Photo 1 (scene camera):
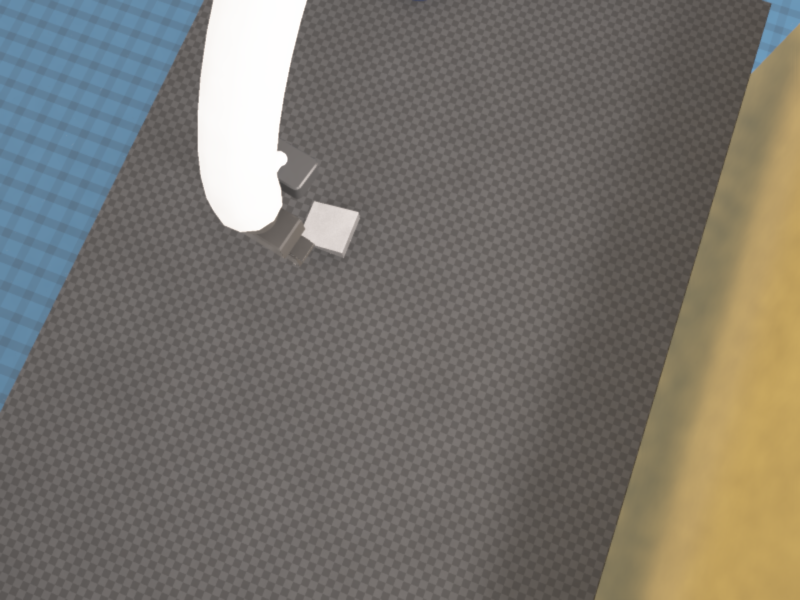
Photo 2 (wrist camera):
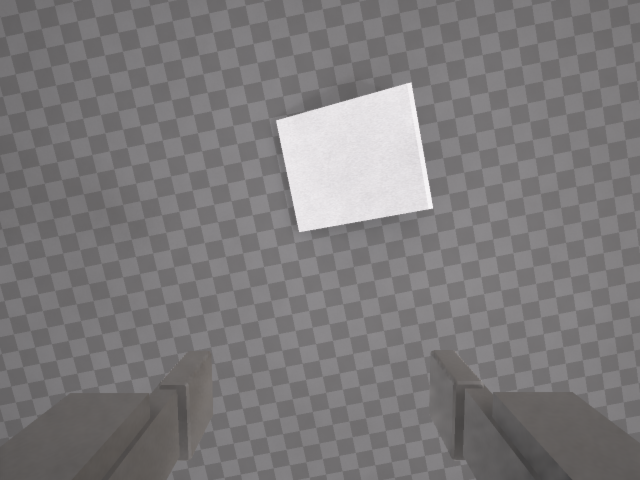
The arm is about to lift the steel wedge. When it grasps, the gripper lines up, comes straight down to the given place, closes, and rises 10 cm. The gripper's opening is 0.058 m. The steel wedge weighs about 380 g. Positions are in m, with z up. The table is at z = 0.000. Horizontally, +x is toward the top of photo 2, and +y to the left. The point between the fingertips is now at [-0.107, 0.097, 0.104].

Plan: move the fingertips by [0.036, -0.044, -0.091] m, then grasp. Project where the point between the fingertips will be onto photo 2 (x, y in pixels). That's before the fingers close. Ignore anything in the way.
[411, 226]

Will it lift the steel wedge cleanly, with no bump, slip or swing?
No.
